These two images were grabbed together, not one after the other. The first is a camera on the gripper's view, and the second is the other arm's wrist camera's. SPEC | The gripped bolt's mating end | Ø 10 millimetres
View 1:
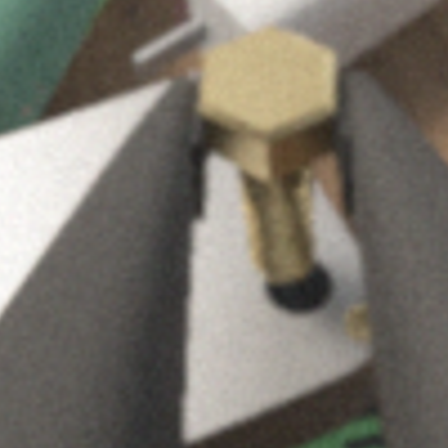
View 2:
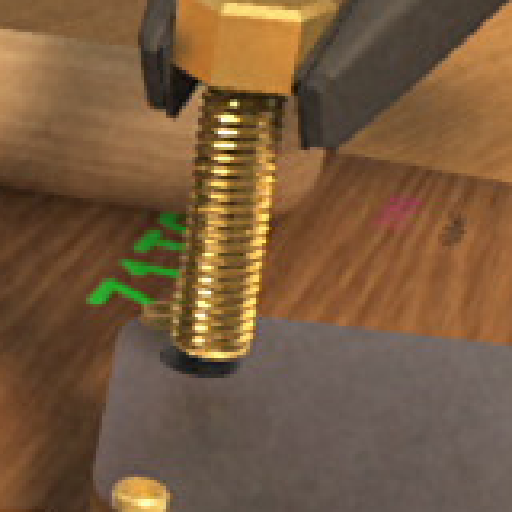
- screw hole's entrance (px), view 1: (298, 284)
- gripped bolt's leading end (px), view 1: (282, 253)
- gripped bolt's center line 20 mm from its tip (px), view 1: (276, 184)
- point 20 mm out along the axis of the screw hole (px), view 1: (297, 220)
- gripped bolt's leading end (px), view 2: (209, 342)
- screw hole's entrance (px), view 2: (200, 359)
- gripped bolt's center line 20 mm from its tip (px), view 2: (230, 190)
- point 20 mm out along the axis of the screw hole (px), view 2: (219, 210)
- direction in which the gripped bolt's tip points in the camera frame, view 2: [-0.09, 0.90, 0.43]
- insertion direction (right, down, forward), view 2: [-0.08, 0.91, 0.42]
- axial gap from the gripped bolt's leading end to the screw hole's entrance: 4.2 mm
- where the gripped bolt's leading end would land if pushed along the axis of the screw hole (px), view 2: (205, 373)
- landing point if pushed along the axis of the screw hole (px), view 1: (282, 266)

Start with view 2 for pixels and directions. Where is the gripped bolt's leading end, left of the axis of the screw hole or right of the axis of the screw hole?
right

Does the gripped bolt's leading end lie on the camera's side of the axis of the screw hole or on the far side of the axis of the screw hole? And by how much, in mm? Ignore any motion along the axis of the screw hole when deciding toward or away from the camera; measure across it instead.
3.9 mm to the camera's side

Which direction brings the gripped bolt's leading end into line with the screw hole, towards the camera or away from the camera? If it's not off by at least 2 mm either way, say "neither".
away
